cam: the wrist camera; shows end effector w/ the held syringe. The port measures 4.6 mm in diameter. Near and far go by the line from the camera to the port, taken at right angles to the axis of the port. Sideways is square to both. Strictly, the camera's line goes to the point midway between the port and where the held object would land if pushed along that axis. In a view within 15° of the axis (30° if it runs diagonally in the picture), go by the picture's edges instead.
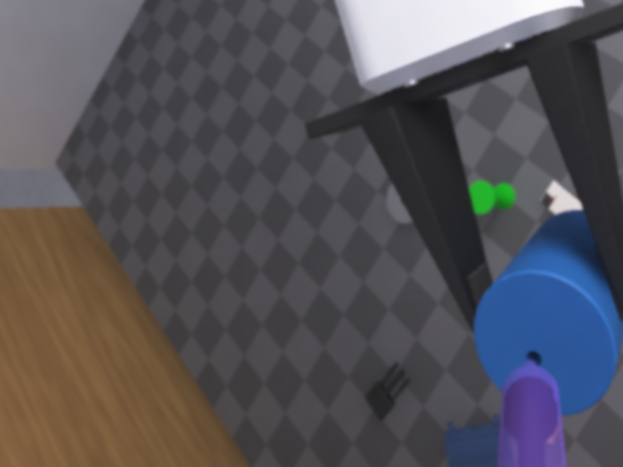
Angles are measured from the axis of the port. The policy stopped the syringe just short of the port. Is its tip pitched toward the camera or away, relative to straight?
Its tip is pitched away from the camera.
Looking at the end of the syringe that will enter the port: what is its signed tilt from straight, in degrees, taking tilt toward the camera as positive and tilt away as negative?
-11°
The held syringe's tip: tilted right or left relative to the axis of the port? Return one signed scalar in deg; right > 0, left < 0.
-14
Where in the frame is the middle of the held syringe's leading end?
(530, 366)
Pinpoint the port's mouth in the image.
(533, 358)
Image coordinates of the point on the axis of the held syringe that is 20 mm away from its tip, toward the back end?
(530, 408)
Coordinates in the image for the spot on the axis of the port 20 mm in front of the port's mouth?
(511, 401)
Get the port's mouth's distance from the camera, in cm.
19.1 cm
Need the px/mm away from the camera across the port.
3.1
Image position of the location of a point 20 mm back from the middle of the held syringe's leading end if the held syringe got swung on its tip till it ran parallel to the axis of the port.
(506, 410)
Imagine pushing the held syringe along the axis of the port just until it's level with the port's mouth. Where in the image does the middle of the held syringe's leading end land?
(533, 358)
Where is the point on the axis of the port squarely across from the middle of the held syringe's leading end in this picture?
(530, 366)
